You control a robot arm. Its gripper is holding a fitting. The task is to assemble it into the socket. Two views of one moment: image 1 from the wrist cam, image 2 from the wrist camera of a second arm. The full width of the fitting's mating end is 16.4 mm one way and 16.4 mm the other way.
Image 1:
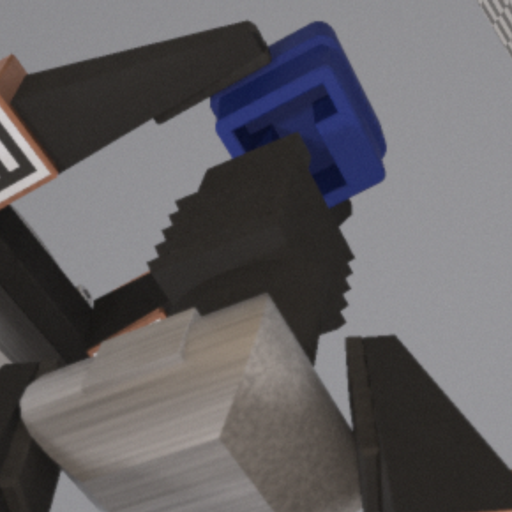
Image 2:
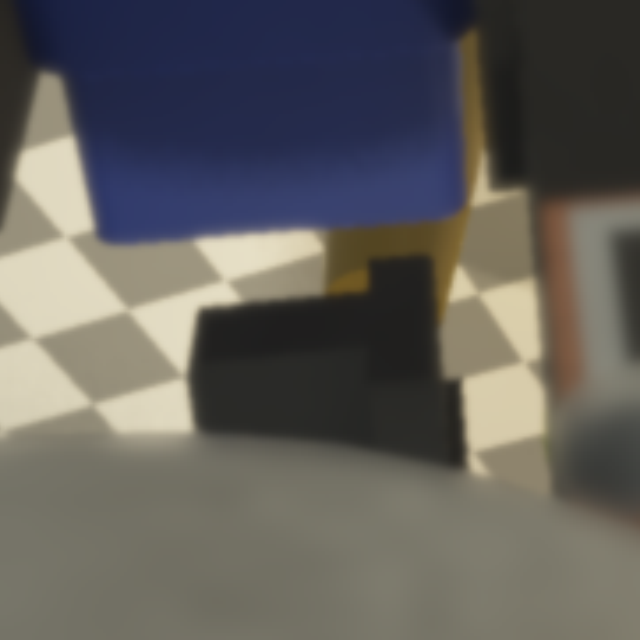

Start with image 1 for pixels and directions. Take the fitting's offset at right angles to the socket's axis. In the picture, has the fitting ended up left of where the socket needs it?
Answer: Yes

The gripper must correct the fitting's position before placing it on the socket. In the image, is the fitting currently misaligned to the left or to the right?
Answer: To the left

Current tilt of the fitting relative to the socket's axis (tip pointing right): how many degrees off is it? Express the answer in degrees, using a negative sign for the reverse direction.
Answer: 8

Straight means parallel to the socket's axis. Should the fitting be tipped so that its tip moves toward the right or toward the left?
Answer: Its tip should move toward the left.

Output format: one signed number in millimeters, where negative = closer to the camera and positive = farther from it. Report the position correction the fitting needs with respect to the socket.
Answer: -1.9

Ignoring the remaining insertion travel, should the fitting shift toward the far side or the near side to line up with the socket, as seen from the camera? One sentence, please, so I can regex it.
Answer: It should shift toward the near side.

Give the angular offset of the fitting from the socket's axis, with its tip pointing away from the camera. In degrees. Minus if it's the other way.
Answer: -5

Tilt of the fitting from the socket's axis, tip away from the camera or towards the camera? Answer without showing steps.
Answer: towards

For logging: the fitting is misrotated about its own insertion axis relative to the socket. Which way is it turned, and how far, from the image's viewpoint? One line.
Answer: clockwise 2 degrees

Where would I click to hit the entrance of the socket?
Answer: x=302, y=153

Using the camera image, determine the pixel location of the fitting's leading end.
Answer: x=277, y=192

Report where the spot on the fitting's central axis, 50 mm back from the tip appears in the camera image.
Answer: x=223, y=382

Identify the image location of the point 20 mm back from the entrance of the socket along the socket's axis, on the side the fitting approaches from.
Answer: x=306, y=198

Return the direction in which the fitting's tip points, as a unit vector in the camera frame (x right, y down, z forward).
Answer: [0.02, -0.65, 0.76]

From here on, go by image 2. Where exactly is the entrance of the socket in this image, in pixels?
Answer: x=291, y=127

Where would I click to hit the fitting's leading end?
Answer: x=313, y=322

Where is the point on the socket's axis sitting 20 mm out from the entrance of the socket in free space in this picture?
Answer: x=324, y=356

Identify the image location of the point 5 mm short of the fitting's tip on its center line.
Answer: x=320, y=386

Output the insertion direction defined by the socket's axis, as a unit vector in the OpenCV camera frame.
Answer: [-0.01, -0.85, -0.53]

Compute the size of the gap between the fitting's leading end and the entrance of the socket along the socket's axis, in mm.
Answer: 12.4 mm

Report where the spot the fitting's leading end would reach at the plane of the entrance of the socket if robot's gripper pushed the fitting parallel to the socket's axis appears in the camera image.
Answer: x=292, y=173

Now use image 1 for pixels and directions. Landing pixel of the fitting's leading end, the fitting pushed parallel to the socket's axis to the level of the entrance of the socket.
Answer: x=276, y=164
